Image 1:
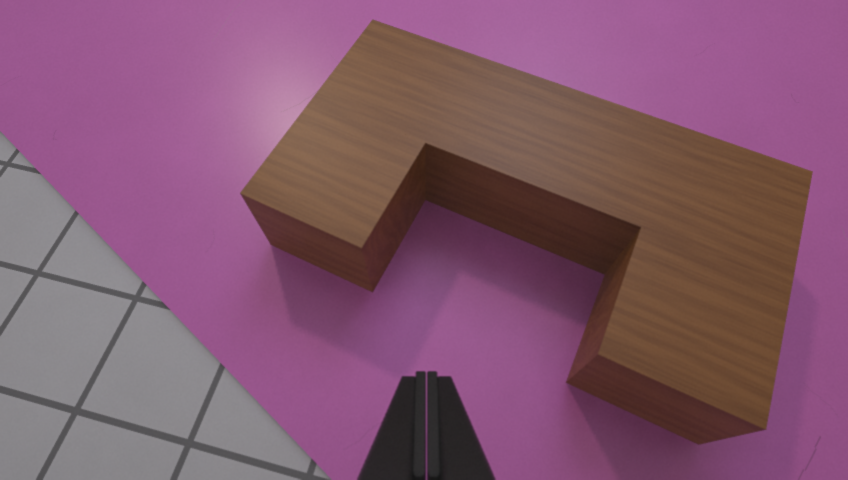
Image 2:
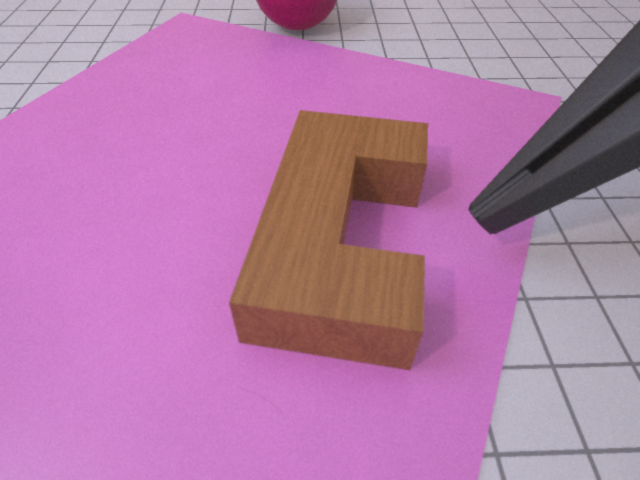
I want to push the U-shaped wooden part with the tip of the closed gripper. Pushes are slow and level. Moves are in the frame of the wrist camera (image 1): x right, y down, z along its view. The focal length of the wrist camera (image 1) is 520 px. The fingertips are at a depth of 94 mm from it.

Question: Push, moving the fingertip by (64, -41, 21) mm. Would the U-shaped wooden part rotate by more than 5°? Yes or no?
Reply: Yes

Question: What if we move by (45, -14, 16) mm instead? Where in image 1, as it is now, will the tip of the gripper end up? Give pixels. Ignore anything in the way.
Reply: (638, 313)

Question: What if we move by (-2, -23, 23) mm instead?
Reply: (416, 268)
